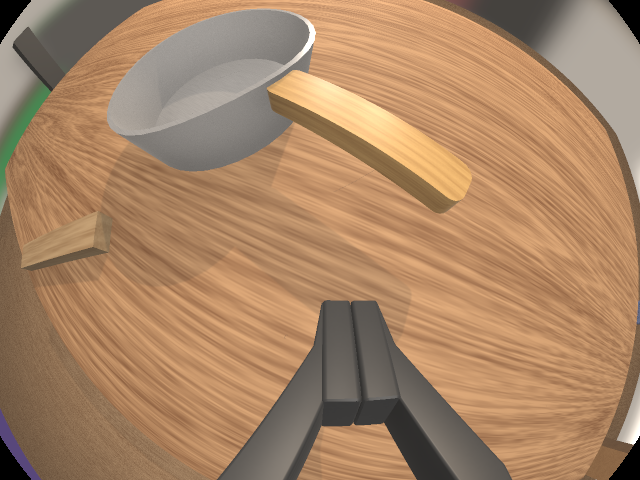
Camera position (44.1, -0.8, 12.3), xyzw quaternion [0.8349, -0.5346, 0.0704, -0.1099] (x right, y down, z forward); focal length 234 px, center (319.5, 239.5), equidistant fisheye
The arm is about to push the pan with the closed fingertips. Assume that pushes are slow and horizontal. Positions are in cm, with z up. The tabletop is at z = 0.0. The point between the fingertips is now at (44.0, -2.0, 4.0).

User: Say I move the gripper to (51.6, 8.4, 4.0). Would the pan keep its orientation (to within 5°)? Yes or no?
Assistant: Yes
